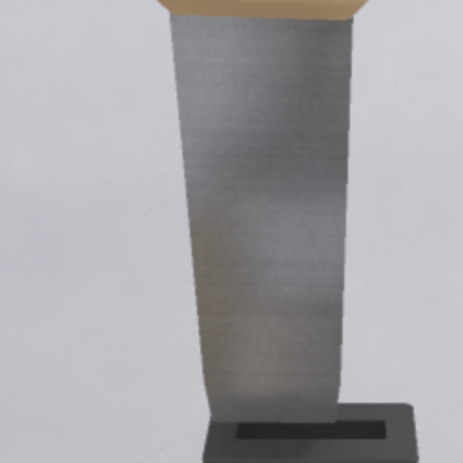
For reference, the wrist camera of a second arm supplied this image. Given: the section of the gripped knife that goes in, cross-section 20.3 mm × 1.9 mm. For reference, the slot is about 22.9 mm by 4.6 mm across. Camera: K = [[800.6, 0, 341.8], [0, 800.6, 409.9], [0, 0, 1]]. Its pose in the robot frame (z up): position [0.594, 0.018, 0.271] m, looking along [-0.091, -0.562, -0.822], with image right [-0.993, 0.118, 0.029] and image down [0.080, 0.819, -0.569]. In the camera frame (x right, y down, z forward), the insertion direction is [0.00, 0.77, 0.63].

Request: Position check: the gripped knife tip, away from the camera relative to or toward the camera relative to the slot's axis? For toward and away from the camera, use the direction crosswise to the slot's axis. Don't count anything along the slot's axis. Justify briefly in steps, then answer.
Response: Tip at (273, 420), slot at (311, 429)
Gap along the axis ≈ 0.4 mm
Pushed straight in, it lands at (274, 422)
Its miss has a component of 9.2 px away from the camera
Scale that way ≈ 4.19 px/mm
Offset = 9.2 / 4.19 = 2.2 mm
Final answer: away
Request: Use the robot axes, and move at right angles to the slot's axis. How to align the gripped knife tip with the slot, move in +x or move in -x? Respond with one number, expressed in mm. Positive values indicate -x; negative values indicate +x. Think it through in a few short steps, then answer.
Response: Move right ≈ 5.7 mm, along [-1.00, 0.04, 0.01]
Move away from the camera ≈ -2.2 mm, along [-0.04, -0.96, -0.28]
x: 5.7 × -1.0 + -2.2 × -0.04 = -5.6 mm
Final answer: 5.6
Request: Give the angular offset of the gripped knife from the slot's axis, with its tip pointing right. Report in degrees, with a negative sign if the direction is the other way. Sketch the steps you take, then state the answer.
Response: Tip at (273, 420)
50 mm back along its center line: (264, 84)
If it were straight, that would be at (250, 88)
The difference has a component of 13.7 px right
At about 8.63 px/mm, that's 13.7 / 8.63 = 1.6 mm
Its rear end leans asin(1.6 / 50) = 2° that way, so its tip points left
Final answer: -2
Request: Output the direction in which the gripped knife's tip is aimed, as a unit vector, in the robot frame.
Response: [0.04, 0.31, -0.95]
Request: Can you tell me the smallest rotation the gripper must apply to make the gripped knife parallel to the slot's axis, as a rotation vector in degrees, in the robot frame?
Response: [-2, 2, 1]
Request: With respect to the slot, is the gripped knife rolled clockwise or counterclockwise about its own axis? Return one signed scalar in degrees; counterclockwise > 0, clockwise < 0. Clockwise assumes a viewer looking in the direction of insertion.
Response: 1
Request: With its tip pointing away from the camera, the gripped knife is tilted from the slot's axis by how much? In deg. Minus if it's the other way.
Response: -2
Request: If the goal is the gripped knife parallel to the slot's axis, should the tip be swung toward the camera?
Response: no
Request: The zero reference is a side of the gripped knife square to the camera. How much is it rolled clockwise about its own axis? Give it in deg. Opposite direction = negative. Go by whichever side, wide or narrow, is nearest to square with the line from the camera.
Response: 4
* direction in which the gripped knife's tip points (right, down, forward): [-0.03, 0.80, 0.61]
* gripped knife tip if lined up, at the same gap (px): (311, 427)
